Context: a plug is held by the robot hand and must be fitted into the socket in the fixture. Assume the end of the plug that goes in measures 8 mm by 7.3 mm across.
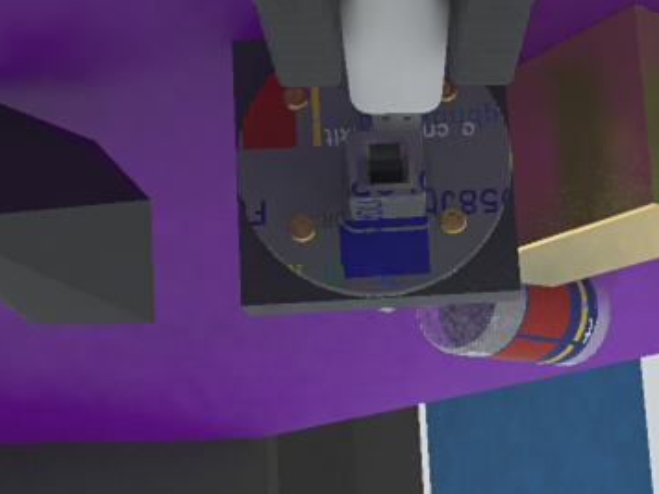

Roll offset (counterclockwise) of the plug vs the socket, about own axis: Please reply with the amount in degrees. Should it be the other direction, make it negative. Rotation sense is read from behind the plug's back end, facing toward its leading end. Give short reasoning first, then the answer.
Across its leading end, its midline runs from (372, 110) to (419, 110)
Matched to the socket, that would run from (372, 111) to (419, 109)
So it's rolled about 2° clockwise
Answer: -2
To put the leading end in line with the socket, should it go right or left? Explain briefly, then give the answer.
Leading end at (396, 110), socket at (385, 163)
Gap along the axis ≈ 22.0 mm
Pushed straight in, it lands at (397, 154)
Its miss has a component of 12.0 px right
Scale that way ≈ 5.23 px/mm
Offset = 12.0 / 5.23 = 2.3 mm
Answer: left
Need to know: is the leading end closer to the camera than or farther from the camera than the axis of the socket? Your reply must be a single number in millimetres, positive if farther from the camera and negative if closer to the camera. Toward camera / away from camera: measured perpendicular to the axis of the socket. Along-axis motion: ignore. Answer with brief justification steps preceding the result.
Leading end at (396, 110), socket at (385, 163)
Gap along the axis ≈ 22.0 mm
Pushed straight in, it lands at (397, 154)
Its miss has a component of 8.7 px farther from the camera
Scale that way ≈ 5.02 px/mm
Offset = 8.7 / 5.02 = 1.7 mm
Answer: 1.7
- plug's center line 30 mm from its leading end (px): (395, 28)
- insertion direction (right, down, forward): [-0.03, 0.15, 0.99]
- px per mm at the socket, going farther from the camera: 5.0
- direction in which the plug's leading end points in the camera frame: [-0.03, 0.15, 0.99]
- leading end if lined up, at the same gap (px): (383, 120)
